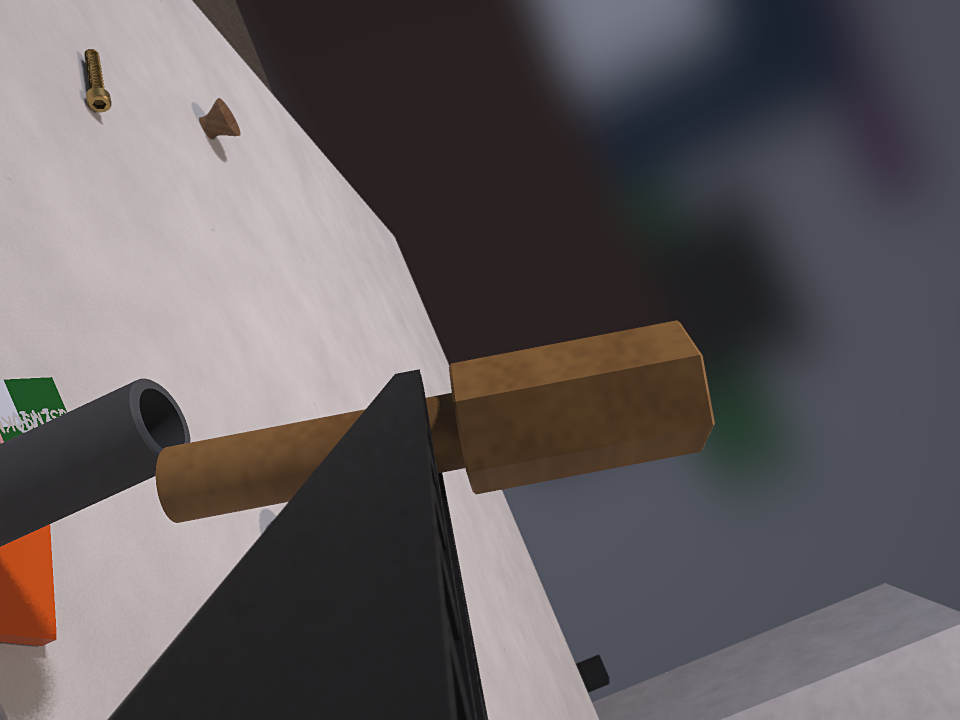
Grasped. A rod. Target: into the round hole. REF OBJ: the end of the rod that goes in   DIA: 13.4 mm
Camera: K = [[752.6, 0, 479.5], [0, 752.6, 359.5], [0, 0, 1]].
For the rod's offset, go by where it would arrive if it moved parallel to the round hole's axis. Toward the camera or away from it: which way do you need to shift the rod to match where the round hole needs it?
Away
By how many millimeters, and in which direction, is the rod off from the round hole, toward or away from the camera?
15.2 mm toward the camera
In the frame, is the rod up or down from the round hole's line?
It's down from the line in the frame.
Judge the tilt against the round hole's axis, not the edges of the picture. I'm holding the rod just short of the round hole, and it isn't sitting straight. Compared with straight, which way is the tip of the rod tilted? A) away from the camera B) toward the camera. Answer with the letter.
B
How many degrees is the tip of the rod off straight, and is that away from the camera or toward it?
4°, toward the camera
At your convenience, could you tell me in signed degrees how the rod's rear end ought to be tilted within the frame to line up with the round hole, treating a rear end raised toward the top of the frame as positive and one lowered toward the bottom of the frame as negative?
+14°
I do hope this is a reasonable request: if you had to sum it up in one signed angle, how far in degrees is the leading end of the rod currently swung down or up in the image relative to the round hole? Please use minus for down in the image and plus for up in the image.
+14°
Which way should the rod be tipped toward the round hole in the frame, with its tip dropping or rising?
dropping
